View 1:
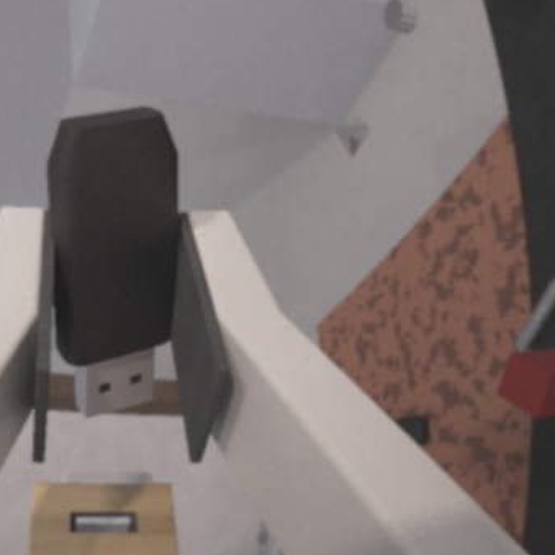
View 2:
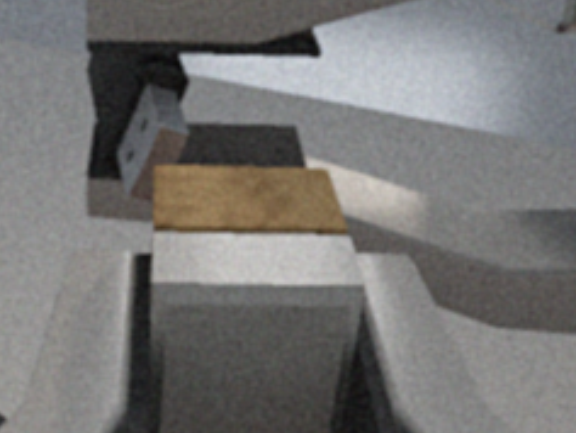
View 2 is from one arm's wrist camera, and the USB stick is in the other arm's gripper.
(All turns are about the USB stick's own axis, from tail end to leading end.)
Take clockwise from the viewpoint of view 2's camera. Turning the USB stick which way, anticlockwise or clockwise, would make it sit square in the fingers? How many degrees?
20 degrees anticlockwise
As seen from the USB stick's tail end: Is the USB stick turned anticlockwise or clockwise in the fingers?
anticlockwise
